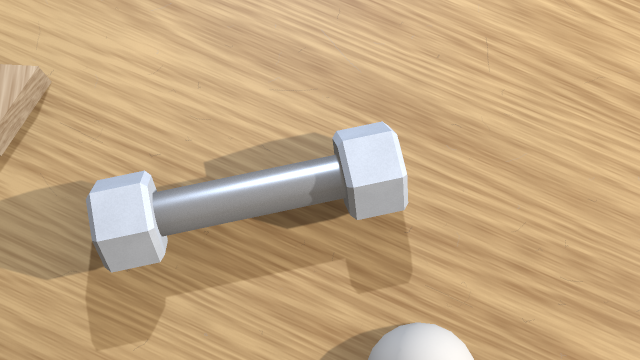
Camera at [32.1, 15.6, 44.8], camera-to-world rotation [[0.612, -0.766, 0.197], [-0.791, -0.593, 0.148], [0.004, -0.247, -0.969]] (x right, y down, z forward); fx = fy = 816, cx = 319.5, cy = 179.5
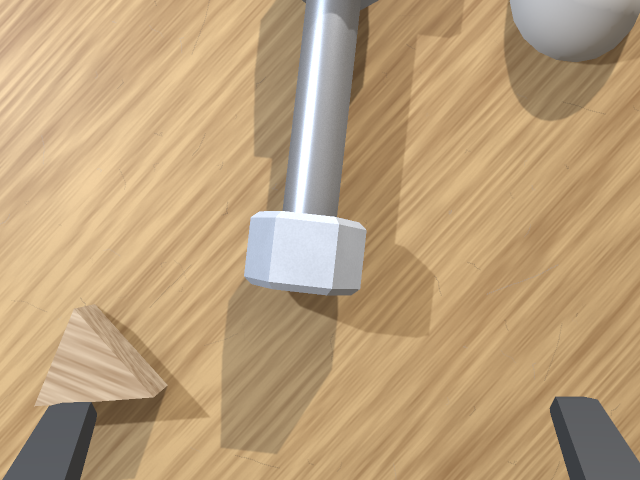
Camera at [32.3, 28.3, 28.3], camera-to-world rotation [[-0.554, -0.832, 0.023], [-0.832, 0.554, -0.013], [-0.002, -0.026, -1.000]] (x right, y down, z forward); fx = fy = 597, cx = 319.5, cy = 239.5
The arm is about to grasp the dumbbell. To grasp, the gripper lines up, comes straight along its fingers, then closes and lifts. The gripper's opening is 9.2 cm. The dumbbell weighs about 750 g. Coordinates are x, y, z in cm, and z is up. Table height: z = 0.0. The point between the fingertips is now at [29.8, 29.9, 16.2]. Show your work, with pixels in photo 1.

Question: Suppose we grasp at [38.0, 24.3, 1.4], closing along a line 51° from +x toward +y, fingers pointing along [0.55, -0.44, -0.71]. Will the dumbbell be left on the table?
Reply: Open fingertips: [238, 120] and [274, 280]
Their height above the table: 1.4 cm
Way in: clear.
The fingers overlap it by 3.1 cm from their tips.
Width at the pads: 2.3 cm
Once gripped, the pads press on it head-on.
Weight: about 750 g
Center of mass: [250, 195]
The pads can hold that.
Answer: No
